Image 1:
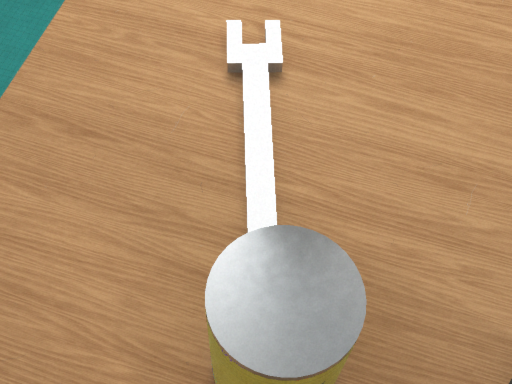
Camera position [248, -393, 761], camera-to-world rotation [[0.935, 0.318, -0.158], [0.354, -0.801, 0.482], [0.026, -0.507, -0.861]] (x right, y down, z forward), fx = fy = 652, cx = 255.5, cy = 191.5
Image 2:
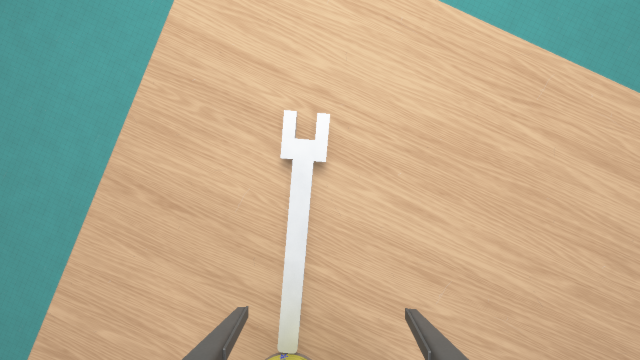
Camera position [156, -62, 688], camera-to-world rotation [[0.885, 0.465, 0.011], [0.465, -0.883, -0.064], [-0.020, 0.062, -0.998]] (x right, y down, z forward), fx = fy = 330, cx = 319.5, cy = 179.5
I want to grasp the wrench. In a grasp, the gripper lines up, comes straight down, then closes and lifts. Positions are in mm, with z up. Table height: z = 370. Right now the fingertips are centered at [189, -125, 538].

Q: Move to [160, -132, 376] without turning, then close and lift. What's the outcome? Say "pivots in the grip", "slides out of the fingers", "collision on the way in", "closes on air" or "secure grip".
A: secure grip

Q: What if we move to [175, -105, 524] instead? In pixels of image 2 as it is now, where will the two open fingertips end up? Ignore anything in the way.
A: [247, 251] and [391, 252]

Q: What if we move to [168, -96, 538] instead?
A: [236, 235] and [394, 235]

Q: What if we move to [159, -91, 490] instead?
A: [247, 203] and [367, 204]

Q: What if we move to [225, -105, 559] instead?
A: [337, 332] and [519, 335]
